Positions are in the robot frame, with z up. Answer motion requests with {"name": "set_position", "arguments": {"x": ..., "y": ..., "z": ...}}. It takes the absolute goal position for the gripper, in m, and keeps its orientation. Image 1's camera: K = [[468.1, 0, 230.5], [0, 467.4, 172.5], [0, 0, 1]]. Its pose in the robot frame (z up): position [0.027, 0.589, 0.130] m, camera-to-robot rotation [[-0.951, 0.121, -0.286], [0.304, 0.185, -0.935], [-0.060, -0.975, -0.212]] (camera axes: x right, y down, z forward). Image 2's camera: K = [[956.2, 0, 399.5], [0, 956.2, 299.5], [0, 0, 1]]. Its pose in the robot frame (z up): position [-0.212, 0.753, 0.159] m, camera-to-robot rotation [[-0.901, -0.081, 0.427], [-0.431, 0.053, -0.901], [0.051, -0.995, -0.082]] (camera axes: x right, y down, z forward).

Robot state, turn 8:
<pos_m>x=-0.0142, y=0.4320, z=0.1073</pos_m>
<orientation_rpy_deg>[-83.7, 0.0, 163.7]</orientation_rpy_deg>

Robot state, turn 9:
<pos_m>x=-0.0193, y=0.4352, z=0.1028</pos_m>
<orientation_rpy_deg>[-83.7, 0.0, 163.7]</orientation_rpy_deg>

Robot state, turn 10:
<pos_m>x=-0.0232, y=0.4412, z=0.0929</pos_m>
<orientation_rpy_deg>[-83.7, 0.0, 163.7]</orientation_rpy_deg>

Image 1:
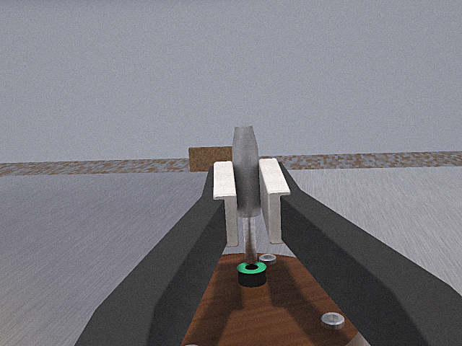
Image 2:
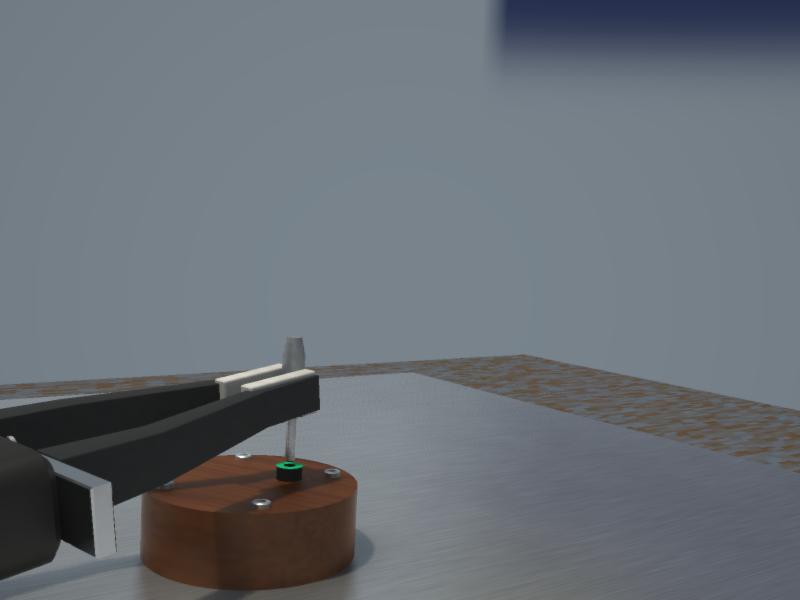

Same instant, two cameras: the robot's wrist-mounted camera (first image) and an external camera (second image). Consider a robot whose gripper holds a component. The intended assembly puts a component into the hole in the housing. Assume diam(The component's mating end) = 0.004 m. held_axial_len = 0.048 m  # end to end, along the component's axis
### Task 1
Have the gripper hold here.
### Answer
{"name": "set_position", "arguments": {"x": -0.0232, "y": 0.4412, "z": 0.0929}}
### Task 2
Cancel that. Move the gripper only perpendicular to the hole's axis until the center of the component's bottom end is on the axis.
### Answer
{"name": "set_position", "arguments": {"x": -0.0233, "y": 0.4412, "z": 0.0929}}
